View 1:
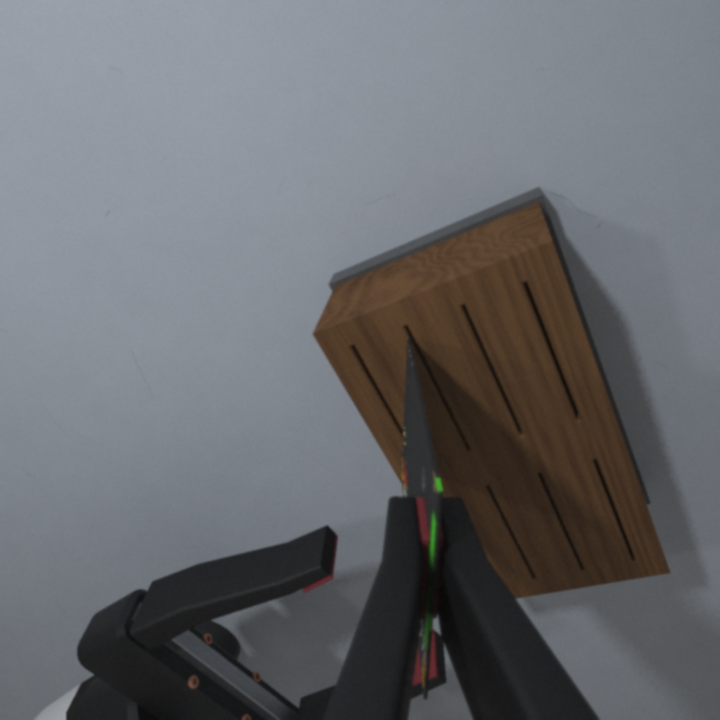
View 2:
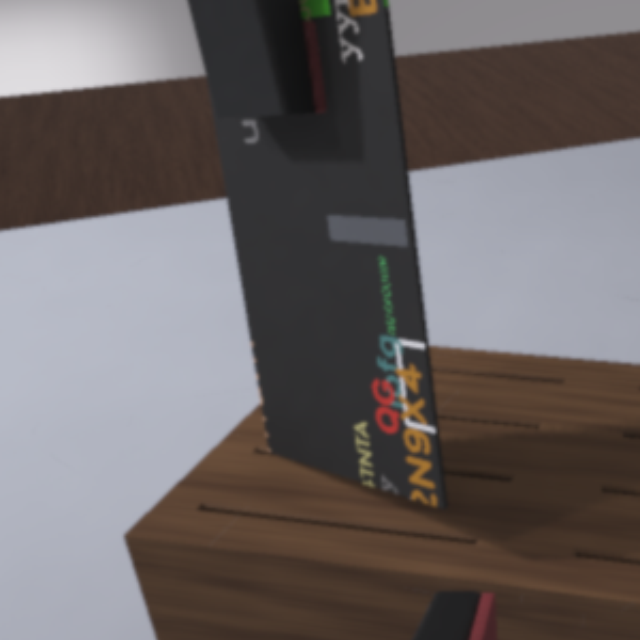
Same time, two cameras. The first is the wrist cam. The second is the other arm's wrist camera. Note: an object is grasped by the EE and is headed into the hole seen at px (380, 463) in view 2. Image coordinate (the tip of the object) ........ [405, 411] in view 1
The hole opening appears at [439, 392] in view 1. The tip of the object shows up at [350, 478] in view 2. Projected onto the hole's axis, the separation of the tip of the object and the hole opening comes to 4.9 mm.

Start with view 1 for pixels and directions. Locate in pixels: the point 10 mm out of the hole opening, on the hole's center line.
[437, 409]
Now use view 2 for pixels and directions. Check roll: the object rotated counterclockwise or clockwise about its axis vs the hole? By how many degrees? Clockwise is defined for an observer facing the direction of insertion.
27° clockwise
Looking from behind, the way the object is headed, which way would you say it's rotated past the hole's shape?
Clockwise.
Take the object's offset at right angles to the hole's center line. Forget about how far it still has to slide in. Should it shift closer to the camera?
No
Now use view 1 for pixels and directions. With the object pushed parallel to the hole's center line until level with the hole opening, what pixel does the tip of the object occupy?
[406, 402]
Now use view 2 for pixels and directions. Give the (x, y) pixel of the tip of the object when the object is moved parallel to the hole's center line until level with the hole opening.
[354, 499]
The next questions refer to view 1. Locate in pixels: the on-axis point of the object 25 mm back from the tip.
[410, 449]
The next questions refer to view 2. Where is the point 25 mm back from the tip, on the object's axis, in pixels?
[332, 349]
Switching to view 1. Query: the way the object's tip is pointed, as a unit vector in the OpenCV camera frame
[0.01, -0.37, 0.93]
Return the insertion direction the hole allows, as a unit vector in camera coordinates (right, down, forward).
[0.16, -0.52, 0.84]
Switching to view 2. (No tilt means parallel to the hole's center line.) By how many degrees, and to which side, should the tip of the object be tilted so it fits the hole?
2° to the right
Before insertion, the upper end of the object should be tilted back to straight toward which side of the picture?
Left
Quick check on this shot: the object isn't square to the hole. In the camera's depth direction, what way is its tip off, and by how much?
Toward the camera, 13°
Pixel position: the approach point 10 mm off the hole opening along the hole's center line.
[373, 421]
